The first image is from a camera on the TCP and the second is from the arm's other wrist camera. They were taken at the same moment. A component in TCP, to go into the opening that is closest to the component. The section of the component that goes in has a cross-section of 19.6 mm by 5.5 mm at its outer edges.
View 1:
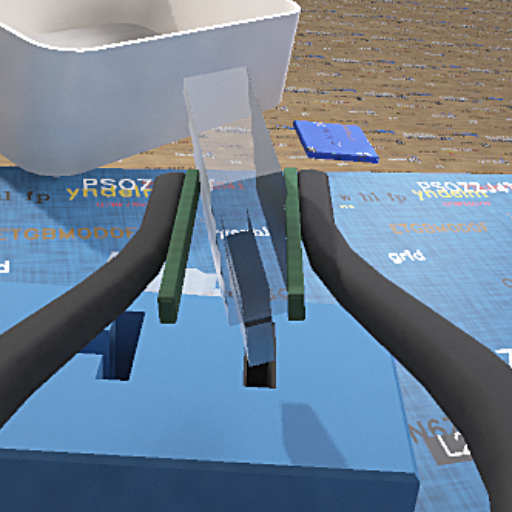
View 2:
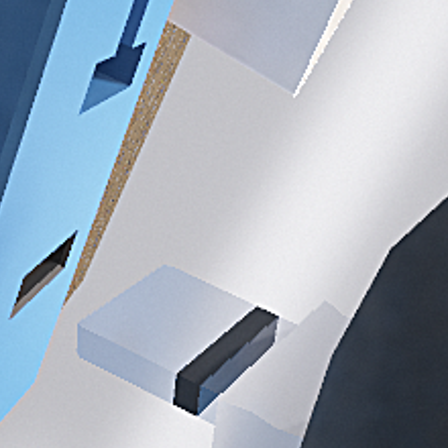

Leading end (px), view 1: (252, 324)
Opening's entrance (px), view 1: (260, 352)
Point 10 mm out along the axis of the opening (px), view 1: (263, 317)
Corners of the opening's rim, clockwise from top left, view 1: (248, 322), (272, 324), (272, 385), (246, 384)
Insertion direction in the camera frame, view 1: [-0.09, 0.93, 0.37]
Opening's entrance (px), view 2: (45, 272)
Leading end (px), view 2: (121, 306)
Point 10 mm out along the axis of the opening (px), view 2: (109, 299)
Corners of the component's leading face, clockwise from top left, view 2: (77, 322), (162, 264), (160, 292), (76, 352)
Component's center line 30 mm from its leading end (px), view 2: (301, 393)
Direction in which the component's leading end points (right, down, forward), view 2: [-0.89, -0.40, 0.20]
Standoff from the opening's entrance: 12.8 mm
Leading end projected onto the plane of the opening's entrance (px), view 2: (35, 270)
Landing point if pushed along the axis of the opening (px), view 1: (247, 370)
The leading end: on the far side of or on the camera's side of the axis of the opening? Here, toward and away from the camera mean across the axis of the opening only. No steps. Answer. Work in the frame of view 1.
Camera's side
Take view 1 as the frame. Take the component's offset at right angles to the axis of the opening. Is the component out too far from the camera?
No
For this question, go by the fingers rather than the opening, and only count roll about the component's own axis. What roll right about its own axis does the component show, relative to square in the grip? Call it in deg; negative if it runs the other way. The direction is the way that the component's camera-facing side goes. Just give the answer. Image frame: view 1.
+13.7
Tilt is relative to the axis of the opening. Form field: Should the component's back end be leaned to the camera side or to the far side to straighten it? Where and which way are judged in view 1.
The back end should be leaned 20.1° to the far side.
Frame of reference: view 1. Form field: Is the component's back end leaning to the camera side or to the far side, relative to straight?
The back end leans 20.1° to the camera side.
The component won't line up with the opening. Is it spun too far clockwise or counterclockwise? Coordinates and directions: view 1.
It's spun 14.6° too far counterclockwise.
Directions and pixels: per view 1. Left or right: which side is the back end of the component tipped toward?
Left
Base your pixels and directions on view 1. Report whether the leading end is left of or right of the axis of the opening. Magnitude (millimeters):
Left, 2.4 mm
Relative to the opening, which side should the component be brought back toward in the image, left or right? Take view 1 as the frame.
Right
